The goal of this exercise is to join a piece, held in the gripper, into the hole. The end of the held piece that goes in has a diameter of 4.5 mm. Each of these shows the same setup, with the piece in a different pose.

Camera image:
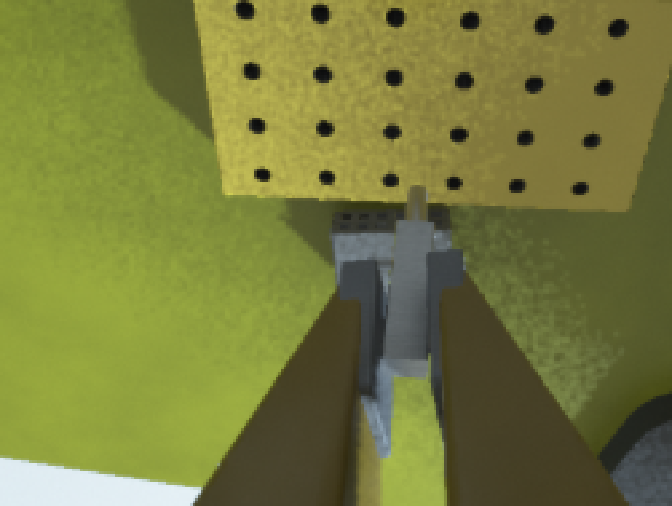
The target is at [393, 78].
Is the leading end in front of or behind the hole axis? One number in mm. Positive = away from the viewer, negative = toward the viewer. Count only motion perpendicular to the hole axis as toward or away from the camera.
2
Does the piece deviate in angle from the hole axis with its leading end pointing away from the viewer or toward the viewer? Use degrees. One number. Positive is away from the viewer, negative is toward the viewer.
0
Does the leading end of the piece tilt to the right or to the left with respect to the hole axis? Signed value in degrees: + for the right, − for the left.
2

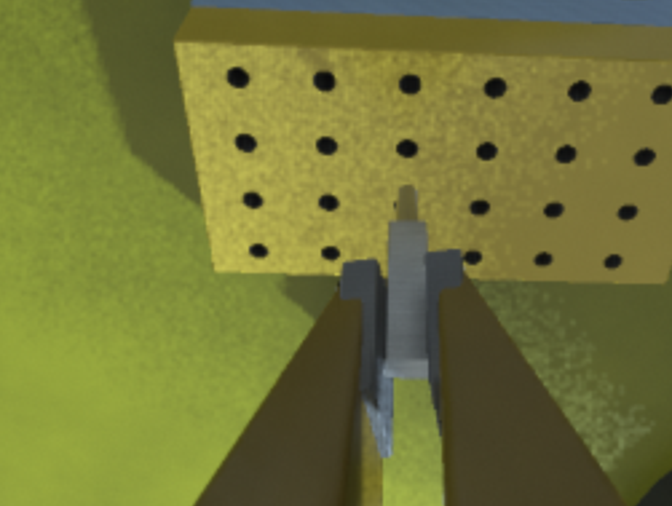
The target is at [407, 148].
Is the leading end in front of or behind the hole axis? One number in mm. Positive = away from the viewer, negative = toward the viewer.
0
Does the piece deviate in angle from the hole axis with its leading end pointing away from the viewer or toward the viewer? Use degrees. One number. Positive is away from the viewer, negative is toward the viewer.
0
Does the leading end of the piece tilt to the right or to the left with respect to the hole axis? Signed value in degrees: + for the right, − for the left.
0

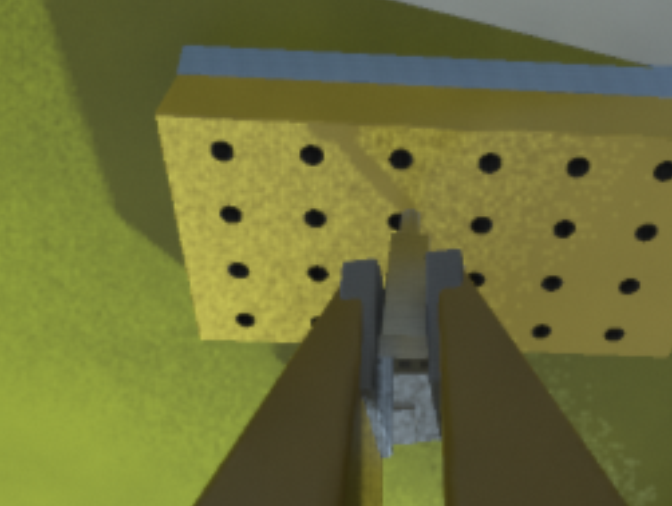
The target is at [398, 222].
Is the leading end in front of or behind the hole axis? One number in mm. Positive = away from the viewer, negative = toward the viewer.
-3
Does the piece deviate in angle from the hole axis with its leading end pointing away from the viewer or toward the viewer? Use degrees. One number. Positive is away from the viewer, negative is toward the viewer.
12
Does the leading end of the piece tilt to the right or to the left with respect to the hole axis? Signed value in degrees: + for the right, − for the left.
1

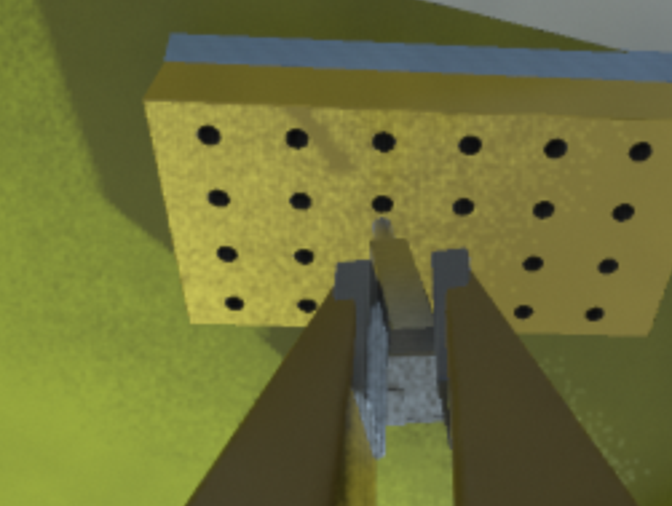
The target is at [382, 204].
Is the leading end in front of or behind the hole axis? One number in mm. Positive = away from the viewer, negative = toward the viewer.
0
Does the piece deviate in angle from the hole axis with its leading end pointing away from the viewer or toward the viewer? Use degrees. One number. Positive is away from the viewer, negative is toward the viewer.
16
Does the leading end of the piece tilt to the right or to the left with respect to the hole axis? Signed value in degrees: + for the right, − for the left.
-7

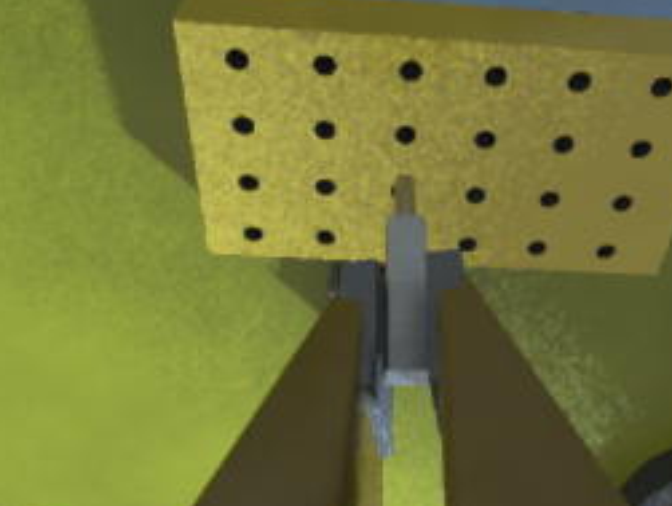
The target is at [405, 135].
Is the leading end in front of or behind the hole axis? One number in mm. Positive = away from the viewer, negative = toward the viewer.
-1
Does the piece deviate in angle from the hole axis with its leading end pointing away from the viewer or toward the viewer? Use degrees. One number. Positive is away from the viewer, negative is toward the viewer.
-5
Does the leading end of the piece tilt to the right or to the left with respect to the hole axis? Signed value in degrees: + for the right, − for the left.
-1

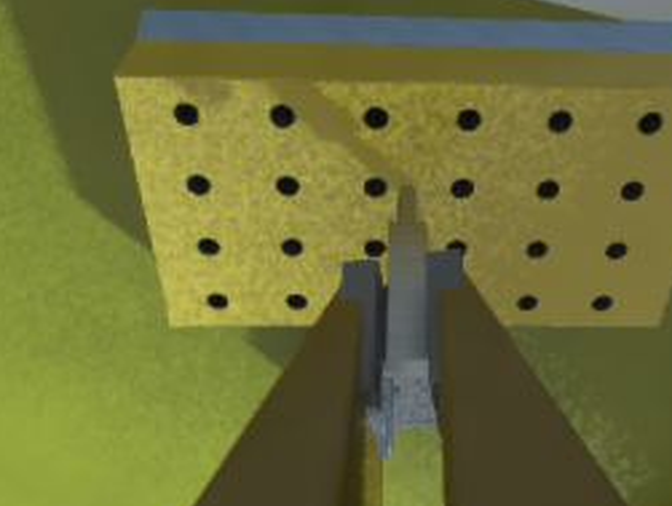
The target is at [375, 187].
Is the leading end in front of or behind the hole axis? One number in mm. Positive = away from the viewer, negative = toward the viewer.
1
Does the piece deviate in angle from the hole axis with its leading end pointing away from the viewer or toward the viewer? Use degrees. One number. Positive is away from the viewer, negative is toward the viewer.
-3
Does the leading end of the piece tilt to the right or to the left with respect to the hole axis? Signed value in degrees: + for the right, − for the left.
2

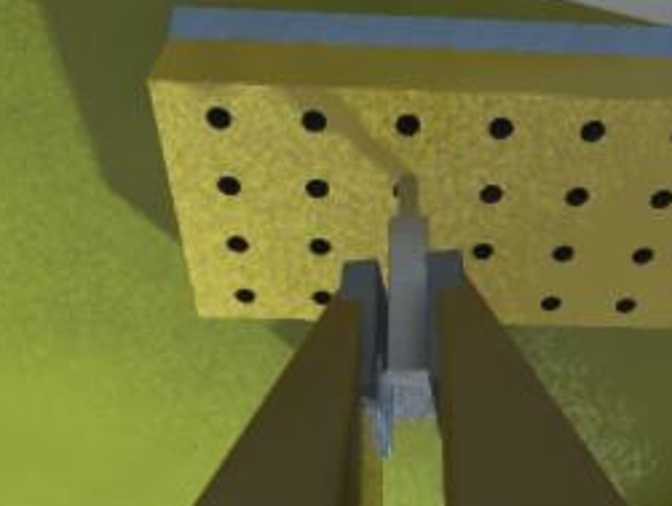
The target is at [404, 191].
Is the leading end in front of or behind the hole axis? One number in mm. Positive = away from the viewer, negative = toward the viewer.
-3
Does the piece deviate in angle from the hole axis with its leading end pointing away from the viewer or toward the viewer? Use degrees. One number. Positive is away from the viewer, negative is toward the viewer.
-5
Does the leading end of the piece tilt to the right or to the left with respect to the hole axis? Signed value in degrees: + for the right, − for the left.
0

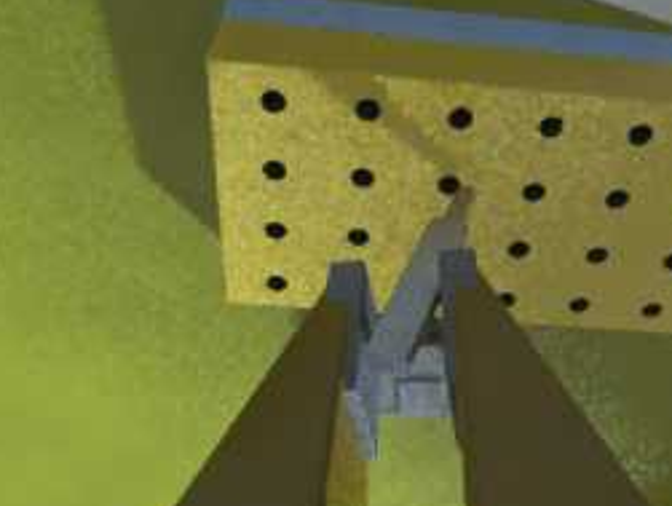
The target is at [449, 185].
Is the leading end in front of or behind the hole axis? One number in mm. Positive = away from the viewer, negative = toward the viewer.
0
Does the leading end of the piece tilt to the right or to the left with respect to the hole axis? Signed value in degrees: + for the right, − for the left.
19
